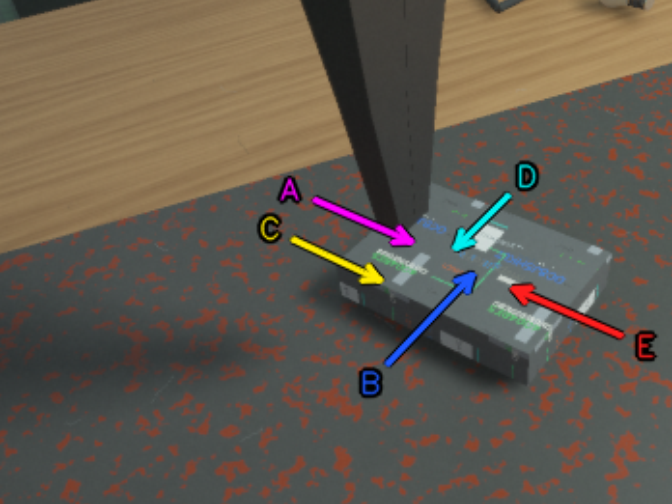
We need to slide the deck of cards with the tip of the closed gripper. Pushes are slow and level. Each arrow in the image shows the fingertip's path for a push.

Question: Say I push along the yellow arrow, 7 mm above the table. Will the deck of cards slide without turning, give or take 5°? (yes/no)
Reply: no
